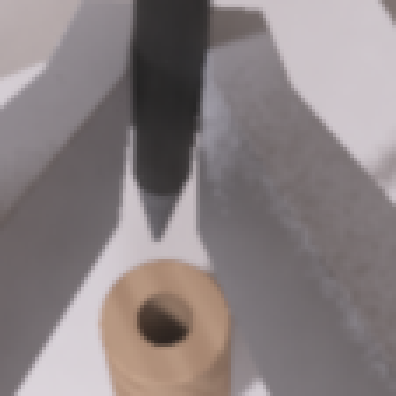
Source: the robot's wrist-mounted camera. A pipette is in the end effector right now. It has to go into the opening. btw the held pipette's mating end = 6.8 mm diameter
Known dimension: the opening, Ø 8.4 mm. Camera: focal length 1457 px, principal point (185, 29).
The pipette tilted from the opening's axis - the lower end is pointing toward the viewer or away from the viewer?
Away
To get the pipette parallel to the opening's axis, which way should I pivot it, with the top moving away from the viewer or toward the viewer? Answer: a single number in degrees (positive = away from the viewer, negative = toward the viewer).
5.8
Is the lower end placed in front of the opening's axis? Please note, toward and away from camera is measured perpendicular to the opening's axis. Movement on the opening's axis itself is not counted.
No
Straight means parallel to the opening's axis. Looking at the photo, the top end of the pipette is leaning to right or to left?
right
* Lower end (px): (157, 237)
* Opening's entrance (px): (164, 319)
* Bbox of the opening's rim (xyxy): [135, 292, 193, 347]
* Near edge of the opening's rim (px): (167, 347)
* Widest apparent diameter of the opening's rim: 58 px
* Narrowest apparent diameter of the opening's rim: 54 px
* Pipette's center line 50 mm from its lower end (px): (167, 79)
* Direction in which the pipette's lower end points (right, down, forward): [-0.04, 0.45, 0.89]
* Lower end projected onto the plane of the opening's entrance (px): (164, 302)
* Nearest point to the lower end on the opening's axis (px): (156, 256)
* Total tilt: 6.7°
